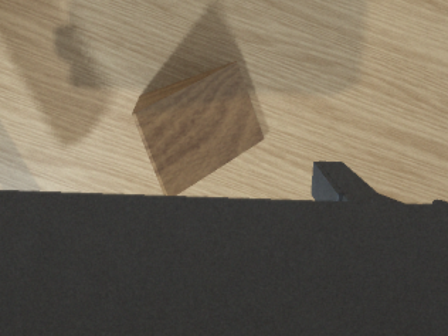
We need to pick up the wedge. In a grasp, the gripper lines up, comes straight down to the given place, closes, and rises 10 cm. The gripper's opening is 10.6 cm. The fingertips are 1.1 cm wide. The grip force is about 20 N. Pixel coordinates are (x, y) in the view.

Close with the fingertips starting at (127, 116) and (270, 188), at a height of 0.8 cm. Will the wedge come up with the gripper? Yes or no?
No
